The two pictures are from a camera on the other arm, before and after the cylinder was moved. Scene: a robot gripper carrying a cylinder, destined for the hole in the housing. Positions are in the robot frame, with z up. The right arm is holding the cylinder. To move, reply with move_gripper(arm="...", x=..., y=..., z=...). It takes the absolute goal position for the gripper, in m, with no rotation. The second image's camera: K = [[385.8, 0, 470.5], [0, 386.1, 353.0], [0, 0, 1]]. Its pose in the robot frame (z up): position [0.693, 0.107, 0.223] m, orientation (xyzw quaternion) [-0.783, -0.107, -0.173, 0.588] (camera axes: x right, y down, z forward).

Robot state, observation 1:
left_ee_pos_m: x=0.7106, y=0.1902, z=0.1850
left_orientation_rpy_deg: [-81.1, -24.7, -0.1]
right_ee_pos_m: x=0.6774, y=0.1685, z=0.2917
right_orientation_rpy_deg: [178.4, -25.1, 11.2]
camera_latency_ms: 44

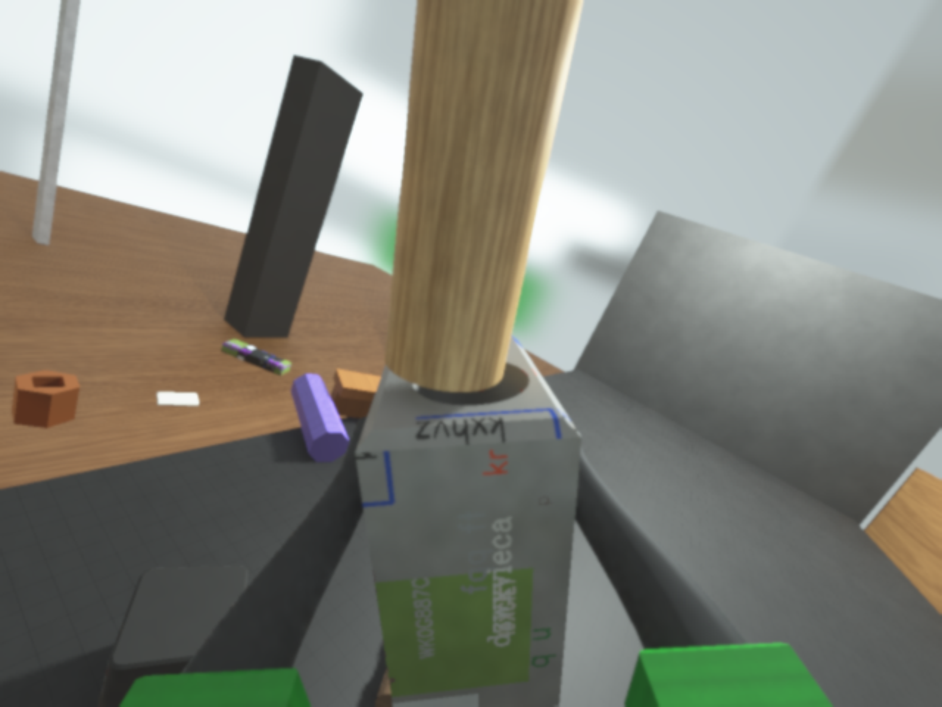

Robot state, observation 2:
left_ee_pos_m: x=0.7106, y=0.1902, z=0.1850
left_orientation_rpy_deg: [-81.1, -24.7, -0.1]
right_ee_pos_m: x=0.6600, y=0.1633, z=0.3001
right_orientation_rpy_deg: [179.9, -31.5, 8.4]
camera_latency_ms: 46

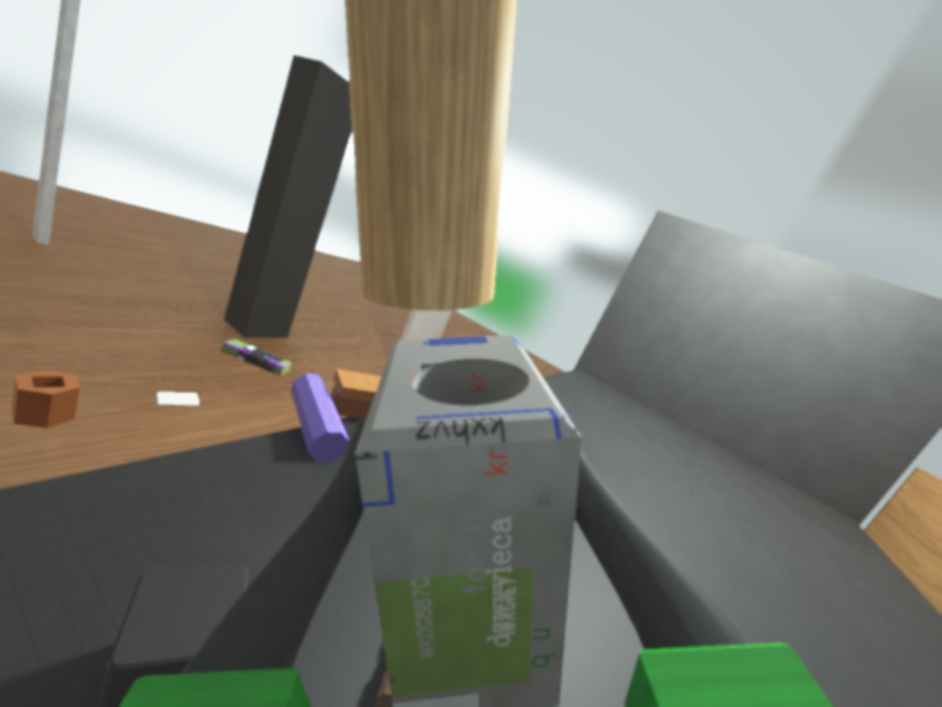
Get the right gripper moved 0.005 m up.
move_gripper(arm="right", x=0.6600, y=0.1633, z=0.3051)

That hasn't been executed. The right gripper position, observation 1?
x=0.6774, y=0.1685, z=0.2917
